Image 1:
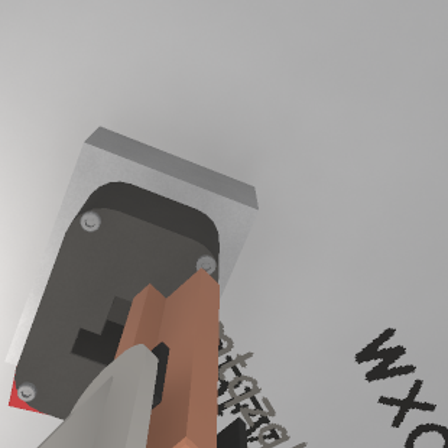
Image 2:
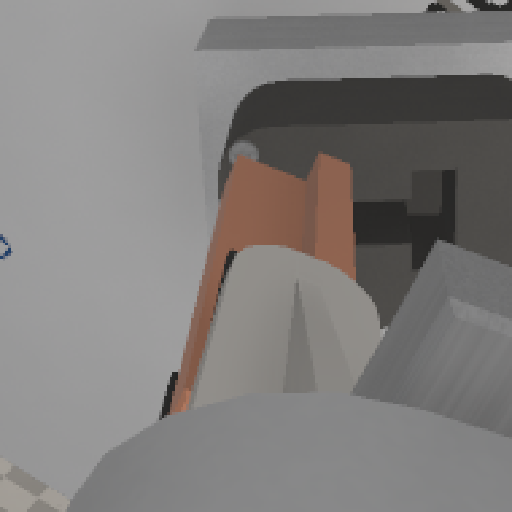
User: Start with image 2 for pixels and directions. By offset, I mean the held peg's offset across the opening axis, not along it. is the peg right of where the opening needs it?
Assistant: no

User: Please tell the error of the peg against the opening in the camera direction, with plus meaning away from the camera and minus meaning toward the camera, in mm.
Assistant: -12.5 mm

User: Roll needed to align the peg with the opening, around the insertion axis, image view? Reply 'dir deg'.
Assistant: ccw 25

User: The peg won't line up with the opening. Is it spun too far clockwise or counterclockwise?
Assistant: It's spun 25° too far clockwise.

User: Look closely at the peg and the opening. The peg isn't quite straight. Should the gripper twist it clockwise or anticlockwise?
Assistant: anticlockwise
